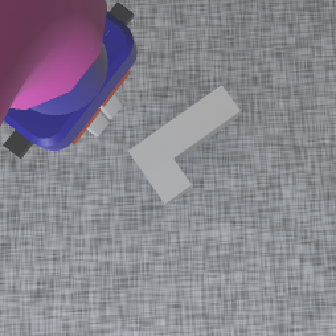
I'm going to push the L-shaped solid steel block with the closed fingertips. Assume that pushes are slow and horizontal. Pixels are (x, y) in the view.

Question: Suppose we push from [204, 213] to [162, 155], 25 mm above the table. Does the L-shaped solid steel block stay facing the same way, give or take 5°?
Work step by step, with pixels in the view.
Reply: In the view, it goes mostly up.
The center of mass is at [181, 144].
The push's line passes left of the center of mass.
Pushing up, left of the center of mass, turns it clockwise.
Answer: No.
